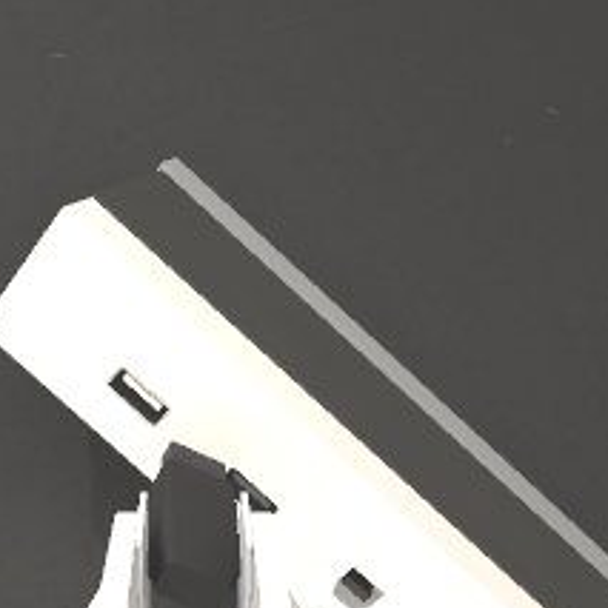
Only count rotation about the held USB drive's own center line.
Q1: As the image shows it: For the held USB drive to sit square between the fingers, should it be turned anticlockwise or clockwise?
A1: anticlockwise
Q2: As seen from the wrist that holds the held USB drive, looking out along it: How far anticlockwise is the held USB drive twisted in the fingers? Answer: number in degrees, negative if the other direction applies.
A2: -26.2
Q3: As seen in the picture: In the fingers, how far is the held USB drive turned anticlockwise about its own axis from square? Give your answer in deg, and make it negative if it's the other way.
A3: -26.2
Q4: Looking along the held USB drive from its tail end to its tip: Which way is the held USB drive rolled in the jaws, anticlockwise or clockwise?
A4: clockwise
